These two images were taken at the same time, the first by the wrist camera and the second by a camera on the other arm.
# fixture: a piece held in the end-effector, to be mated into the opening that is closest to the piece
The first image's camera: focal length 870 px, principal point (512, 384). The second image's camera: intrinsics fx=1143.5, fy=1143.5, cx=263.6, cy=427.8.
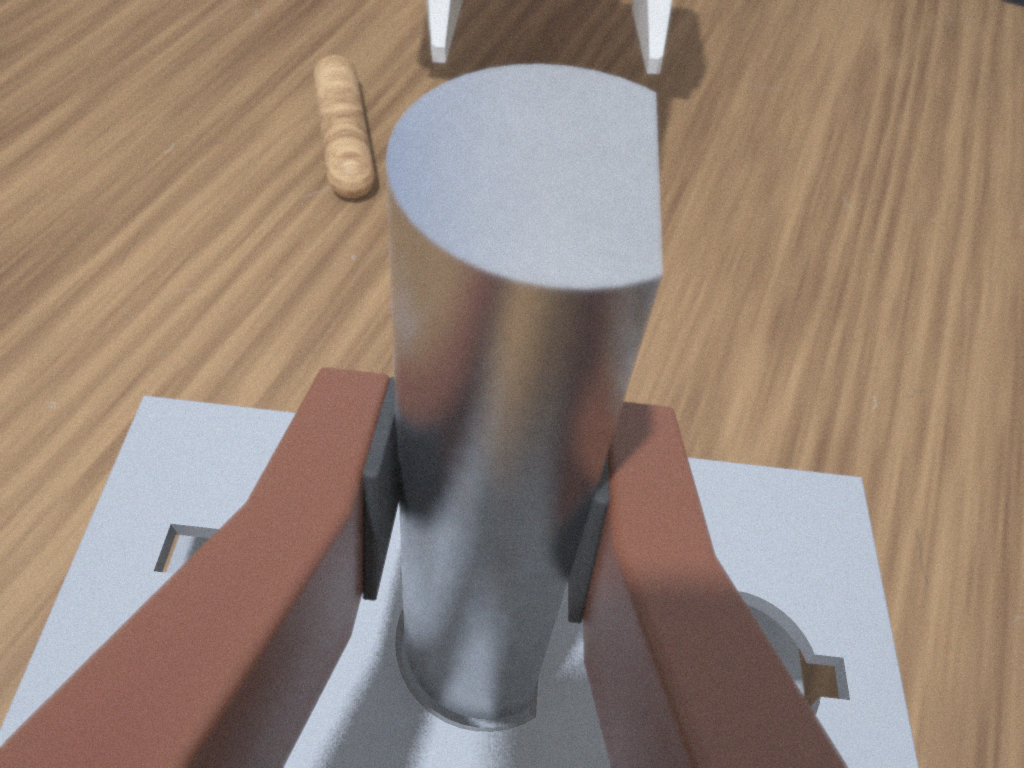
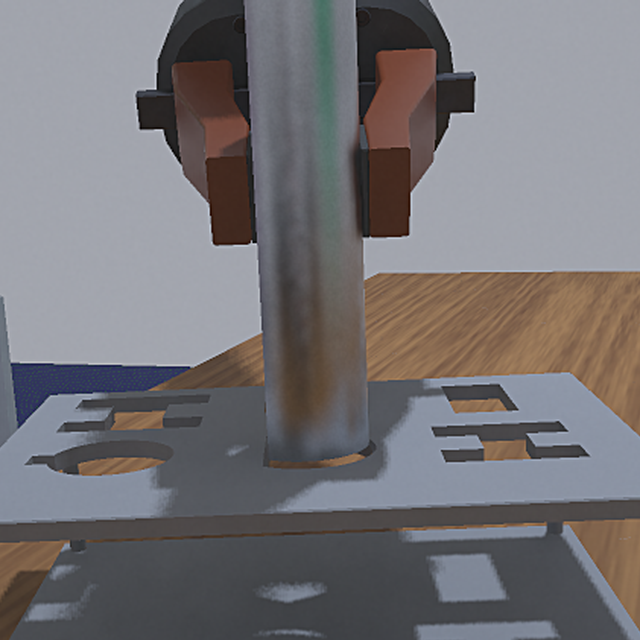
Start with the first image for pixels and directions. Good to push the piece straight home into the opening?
Yes. It's lined up and straight, so guide it straight in.
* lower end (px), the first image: (486, 635)
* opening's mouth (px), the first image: (485, 638)
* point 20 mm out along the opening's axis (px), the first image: (492, 594)
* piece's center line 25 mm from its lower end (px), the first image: (495, 577)
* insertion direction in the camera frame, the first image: [-0.08, 0.61, 0.79]
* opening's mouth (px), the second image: (306, 448)
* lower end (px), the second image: (306, 444)
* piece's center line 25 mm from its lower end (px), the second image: (301, 343)
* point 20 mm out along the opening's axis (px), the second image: (303, 369)
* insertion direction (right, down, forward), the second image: [0.05, 0.97, 0.25]
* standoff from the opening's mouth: 1.3 mm
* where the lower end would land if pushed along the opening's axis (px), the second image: (306, 449)
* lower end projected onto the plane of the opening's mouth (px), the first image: (486, 637)

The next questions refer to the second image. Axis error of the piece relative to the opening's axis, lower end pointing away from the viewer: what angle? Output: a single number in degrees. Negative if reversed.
0
